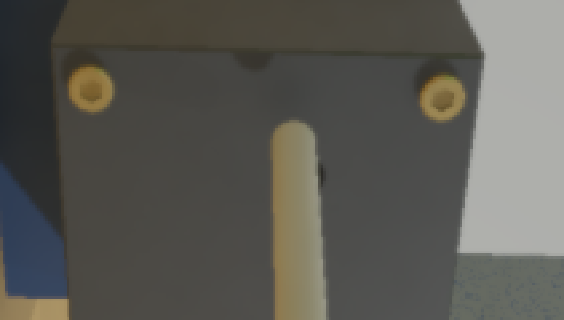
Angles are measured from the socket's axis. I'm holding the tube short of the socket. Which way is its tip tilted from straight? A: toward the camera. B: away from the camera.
A
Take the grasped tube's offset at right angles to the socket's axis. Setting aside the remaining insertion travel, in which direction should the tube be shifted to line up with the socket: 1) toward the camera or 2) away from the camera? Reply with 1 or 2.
2
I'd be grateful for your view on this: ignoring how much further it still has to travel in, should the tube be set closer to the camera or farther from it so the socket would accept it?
farther
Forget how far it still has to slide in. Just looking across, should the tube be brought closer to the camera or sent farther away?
farther away
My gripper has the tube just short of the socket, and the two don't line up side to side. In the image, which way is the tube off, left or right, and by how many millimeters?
Left, 1.0 mm
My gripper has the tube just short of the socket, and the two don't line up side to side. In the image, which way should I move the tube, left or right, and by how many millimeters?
Right, 1.0 mm
